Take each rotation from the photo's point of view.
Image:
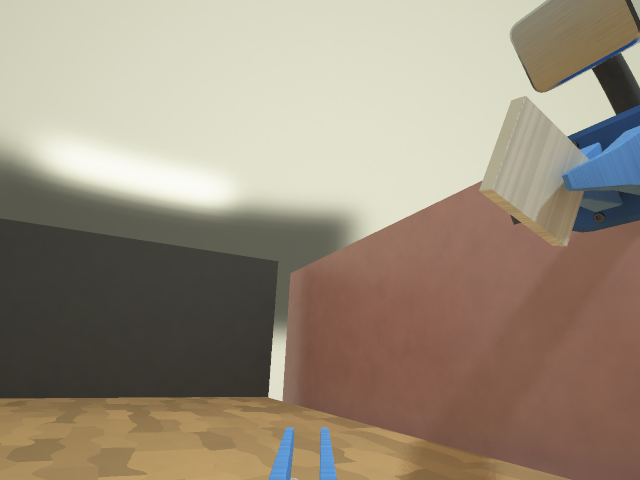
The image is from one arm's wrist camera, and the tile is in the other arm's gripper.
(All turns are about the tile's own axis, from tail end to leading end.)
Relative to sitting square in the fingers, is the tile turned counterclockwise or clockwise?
Clockwise
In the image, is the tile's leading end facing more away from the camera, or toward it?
Toward
